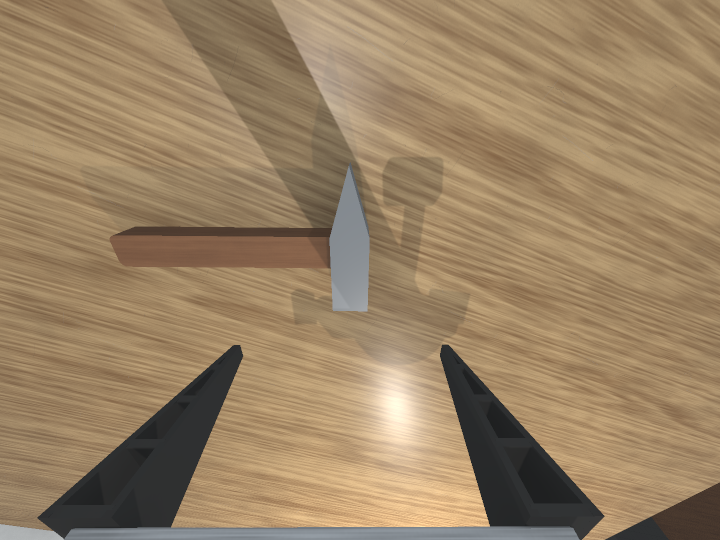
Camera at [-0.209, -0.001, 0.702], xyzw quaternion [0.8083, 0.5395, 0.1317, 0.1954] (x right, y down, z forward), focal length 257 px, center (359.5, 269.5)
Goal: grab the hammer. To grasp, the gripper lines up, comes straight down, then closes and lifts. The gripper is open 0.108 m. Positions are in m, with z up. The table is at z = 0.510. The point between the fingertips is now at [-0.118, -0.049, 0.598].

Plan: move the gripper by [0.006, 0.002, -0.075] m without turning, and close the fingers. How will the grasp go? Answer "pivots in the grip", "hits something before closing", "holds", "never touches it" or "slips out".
holds

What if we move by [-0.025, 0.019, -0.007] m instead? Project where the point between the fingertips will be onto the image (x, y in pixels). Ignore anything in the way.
[355, 297]

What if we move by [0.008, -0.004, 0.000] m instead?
[340, 362]

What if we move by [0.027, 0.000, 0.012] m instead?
[360, 400]

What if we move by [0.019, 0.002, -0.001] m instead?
[358, 371]
